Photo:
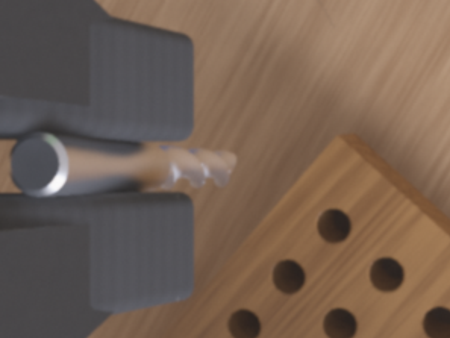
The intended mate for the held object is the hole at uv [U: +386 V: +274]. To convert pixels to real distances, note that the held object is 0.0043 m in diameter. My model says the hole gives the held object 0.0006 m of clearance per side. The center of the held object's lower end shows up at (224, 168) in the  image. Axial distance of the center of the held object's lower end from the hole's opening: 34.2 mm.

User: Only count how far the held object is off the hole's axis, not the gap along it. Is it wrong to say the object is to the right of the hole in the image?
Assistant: Yes
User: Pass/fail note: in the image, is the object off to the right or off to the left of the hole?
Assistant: Off to the left
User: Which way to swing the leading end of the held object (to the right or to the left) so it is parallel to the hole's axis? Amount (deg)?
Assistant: Right, 4°
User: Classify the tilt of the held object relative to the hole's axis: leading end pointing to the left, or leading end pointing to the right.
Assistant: Left
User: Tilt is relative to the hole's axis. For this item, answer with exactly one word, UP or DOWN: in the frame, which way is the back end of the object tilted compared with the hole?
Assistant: UP
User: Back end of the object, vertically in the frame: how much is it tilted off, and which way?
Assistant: 3°, up
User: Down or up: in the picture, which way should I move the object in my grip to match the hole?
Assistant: down
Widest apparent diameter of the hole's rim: 36 px
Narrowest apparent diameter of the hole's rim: 34 px
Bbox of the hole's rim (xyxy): [368, 257, 403, 292]
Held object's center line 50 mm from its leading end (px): (49, 164)
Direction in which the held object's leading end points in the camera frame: [0.17, 0.00, 0.98]
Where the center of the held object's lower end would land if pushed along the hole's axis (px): (294, 157)
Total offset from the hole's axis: 23 mm
